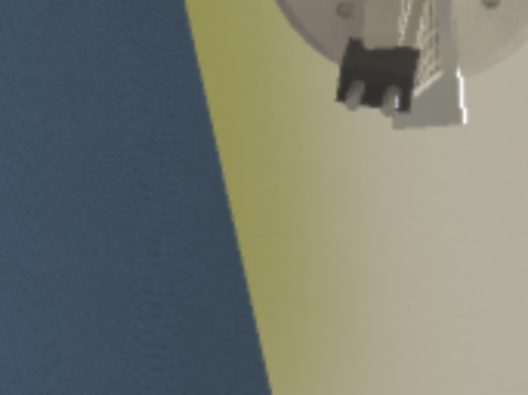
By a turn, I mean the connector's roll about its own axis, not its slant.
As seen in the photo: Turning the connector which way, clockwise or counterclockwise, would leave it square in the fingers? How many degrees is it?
14 deg counterclockwise
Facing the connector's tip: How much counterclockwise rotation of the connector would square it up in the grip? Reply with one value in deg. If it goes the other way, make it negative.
14
